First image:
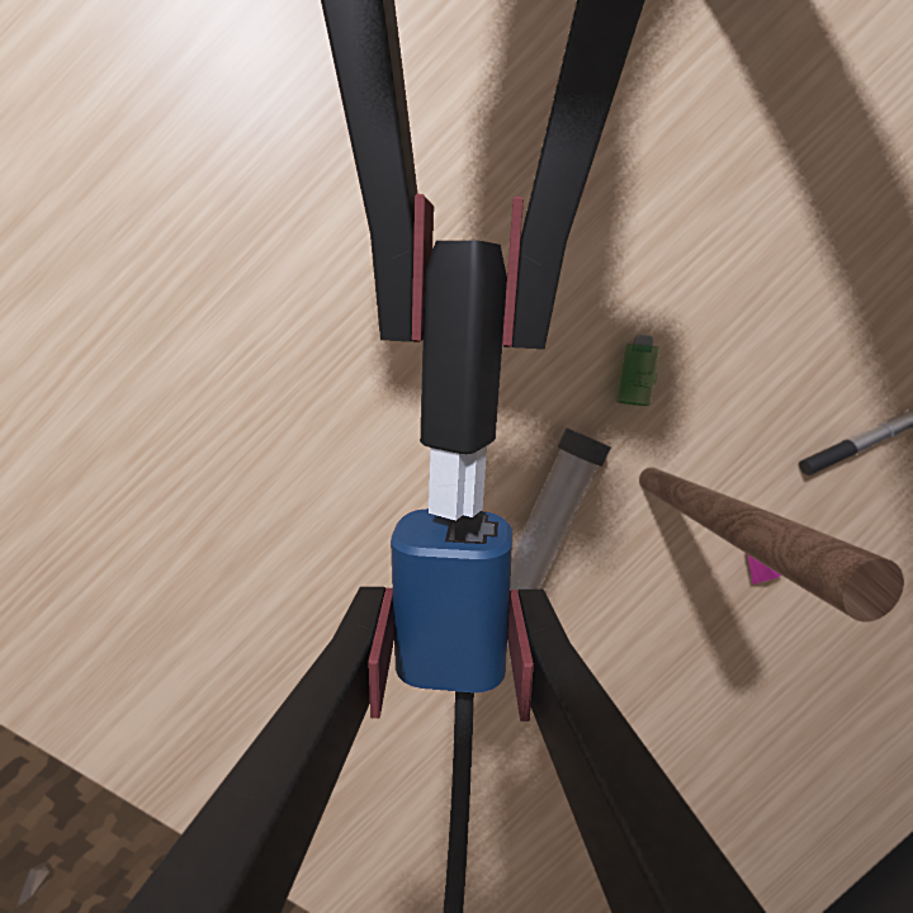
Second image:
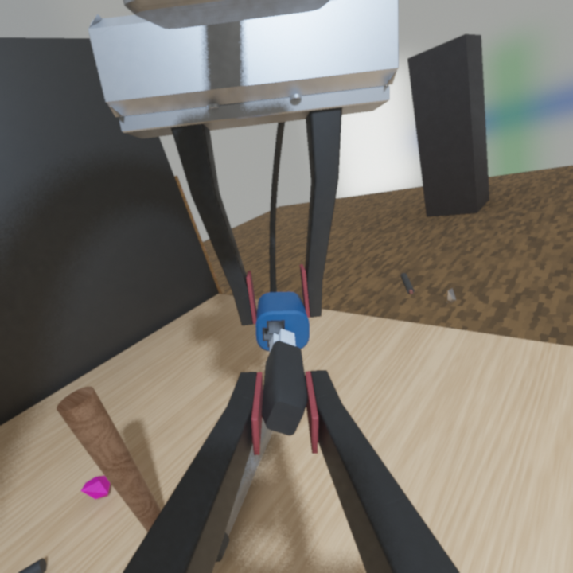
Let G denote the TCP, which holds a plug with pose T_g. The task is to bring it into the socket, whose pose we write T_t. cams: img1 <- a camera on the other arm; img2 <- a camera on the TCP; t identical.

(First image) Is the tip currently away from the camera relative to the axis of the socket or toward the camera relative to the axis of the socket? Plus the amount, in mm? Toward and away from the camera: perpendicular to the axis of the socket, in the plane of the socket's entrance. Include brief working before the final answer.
The first image: tip at [454, 508], socket at [467, 527]
The second image: tip at [283, 341], socket at [276, 333]
Let g be the gap along the axis, d the offset away from the first image's camera, and s the offset to the right in the first image
s ≈ -2.9 mm
In the first image it looks 4.1 mm out along the axis: 0.89 g + 0.46 d + 0.01 s = 4.1
In the second image it looks 3.8 mm out along the axis: 0.39 g + 0.92 d + 0.04 s = 3.8
Solving: g = 3.1 mm, d = 2.9 mm
Answer: 2.9 mm away
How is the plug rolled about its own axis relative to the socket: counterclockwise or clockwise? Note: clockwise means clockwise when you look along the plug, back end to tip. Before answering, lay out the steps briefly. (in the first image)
Across its tip, its midline runs from [437, 503] to [472, 513]
Matched to the socket, that would run from [434, 506] to [474, 510]
So it's rolled about 23° clockwise
Answer: clockwise
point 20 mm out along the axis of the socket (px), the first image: [469, 439]
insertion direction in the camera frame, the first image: [0.00, 0.94, 0.33]
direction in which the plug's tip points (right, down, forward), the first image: [-0.04, 0.95, 0.31]
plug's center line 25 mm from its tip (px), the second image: [283, 369]
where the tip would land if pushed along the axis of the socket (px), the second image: [282, 338]
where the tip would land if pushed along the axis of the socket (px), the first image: [454, 521]
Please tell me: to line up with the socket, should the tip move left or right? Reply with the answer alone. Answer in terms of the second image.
left
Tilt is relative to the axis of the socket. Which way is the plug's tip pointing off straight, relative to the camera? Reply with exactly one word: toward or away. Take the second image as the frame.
toward
